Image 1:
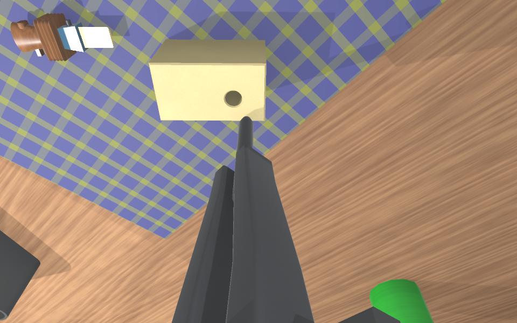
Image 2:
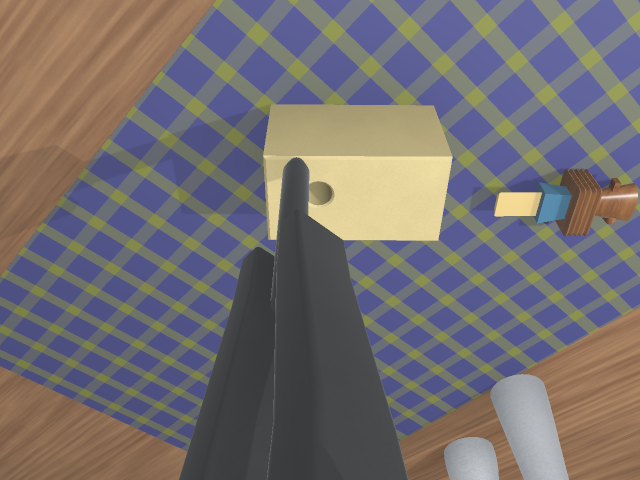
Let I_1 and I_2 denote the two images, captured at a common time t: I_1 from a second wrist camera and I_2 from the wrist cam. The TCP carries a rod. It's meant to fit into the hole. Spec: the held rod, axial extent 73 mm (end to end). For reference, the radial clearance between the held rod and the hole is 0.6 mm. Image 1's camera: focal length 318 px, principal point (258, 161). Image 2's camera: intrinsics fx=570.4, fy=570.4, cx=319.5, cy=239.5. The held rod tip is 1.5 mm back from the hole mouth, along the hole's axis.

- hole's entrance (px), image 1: (233, 99)
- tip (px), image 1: (246, 120)
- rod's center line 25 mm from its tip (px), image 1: (245, 141)
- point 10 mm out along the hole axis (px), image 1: (232, 106)
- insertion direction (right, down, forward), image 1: [0.00, -0.62, 0.79]
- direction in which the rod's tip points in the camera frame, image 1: [0.00, -0.62, 0.79]
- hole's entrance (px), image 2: (318, 194)
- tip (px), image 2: (296, 164)
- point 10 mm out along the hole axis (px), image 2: (318, 209)
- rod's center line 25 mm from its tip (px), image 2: (294, 202)
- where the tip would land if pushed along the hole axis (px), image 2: (296, 162)
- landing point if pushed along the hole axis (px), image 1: (246, 118)

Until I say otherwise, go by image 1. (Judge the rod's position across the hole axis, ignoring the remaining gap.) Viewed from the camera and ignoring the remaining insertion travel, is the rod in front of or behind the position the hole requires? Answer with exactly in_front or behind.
behind

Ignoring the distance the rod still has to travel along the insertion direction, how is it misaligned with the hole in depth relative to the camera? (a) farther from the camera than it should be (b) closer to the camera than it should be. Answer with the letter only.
a
